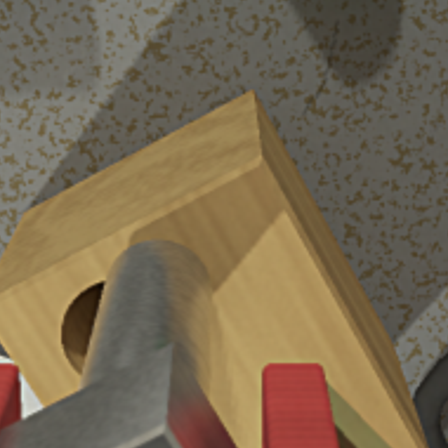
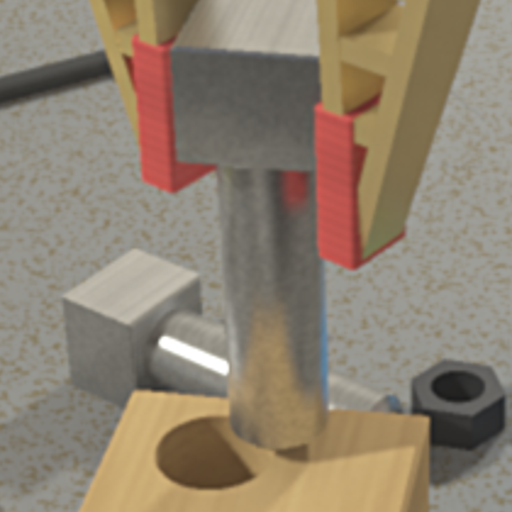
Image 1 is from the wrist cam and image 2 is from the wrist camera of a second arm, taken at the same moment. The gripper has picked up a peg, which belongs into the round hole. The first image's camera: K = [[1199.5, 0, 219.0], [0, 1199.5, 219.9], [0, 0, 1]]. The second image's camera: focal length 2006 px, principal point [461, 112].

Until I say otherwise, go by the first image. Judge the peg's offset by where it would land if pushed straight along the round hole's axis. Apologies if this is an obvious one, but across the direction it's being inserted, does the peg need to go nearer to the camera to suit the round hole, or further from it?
further

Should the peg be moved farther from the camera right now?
Yes

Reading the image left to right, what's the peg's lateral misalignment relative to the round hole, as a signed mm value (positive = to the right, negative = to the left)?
+3.9 mm
